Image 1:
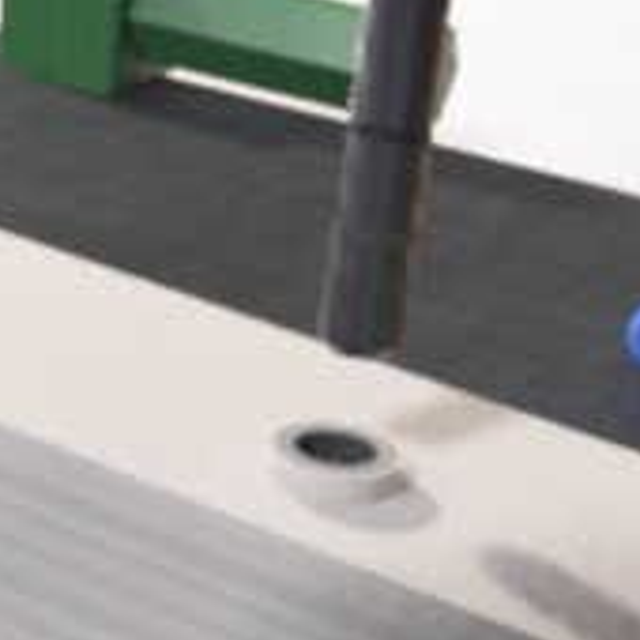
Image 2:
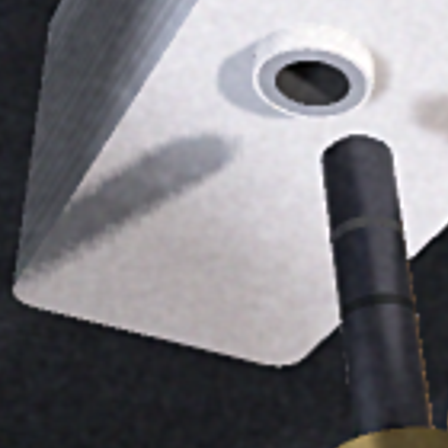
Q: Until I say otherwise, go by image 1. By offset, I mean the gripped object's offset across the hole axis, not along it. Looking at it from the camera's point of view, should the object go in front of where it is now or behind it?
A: front
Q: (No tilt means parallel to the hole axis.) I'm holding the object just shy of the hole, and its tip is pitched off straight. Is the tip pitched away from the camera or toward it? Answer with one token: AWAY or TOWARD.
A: TOWARD
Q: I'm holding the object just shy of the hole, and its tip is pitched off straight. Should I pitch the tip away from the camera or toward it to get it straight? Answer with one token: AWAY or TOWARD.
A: AWAY
